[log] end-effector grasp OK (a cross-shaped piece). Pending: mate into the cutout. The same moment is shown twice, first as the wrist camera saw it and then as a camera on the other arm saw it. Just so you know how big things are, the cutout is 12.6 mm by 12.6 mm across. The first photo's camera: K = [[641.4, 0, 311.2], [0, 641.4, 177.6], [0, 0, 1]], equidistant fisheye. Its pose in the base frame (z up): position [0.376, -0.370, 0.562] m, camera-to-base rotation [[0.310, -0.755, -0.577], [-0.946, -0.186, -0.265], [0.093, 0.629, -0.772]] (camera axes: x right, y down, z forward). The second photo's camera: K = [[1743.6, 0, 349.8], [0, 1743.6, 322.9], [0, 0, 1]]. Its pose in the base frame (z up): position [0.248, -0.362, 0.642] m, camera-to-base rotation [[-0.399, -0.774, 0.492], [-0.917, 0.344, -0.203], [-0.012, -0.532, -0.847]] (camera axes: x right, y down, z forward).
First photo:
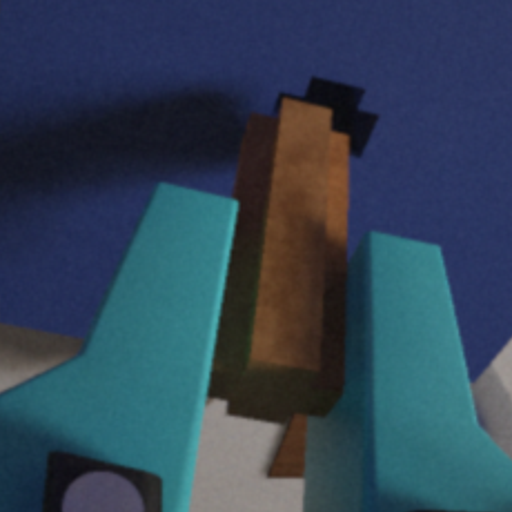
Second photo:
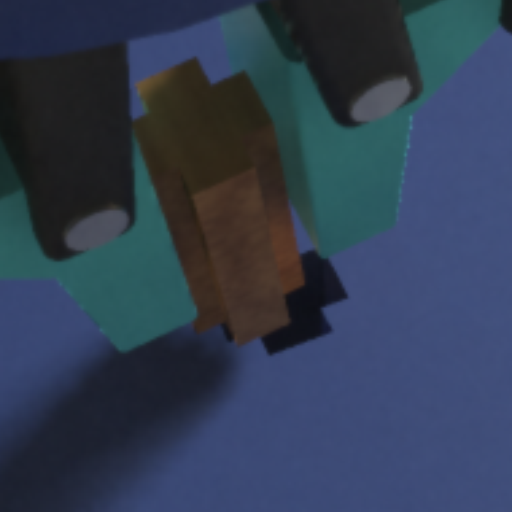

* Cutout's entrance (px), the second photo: (276, 293)

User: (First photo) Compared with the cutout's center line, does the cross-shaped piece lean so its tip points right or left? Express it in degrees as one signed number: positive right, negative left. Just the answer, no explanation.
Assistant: 8.7

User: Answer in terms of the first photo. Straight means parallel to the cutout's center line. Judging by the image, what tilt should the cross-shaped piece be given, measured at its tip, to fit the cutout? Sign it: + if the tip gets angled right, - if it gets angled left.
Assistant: -8.7°

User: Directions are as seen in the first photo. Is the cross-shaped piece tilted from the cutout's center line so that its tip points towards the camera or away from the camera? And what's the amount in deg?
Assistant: 4.5° towards

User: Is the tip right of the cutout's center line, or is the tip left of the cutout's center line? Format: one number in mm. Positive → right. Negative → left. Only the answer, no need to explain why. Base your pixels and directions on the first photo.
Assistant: -3

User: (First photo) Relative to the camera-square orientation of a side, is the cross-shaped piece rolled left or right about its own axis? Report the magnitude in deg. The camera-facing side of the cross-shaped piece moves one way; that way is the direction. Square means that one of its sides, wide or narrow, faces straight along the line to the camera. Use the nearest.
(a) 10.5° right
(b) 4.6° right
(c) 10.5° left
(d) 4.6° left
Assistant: a
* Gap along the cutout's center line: 4 mm
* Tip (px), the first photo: (294, 141)
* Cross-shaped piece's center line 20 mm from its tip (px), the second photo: (212, 190)

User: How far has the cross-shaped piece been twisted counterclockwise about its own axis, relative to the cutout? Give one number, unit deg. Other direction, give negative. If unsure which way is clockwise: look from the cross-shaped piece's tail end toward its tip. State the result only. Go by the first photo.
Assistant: 2.2

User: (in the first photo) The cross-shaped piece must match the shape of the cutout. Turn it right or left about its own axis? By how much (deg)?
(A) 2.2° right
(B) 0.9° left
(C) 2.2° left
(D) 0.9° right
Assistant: A
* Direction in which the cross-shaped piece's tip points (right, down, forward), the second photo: [0.05, 0.38, 0.92]
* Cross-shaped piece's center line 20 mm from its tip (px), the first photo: (279, 285)
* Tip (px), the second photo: (239, 286)
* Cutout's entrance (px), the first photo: (321, 126)

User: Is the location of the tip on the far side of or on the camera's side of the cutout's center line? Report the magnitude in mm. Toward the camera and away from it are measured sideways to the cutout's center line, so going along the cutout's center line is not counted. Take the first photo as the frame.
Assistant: 1 mm to the camera's side

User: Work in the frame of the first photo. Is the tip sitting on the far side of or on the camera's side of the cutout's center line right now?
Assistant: Camera's side
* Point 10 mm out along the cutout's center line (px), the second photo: (271, 234)
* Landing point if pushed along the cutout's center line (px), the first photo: (291, 121)
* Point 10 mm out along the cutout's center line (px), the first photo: (331, 178)
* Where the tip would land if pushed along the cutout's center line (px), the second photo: (242, 308)

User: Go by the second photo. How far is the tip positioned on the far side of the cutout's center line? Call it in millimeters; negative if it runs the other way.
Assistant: -1

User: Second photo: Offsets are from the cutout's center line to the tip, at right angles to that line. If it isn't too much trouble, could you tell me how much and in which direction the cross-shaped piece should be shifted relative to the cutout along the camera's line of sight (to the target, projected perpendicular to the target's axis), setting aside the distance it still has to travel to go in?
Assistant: 1 mm away from the camera
